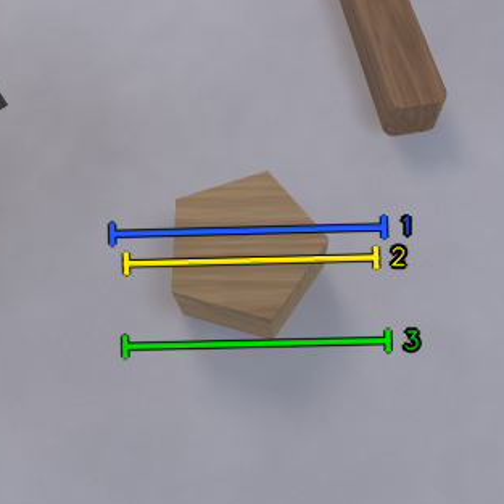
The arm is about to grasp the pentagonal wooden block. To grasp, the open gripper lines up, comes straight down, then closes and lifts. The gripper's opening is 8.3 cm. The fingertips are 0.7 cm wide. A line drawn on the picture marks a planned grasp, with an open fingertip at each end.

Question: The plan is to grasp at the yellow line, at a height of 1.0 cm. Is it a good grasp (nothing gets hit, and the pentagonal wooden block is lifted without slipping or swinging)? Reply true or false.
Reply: true
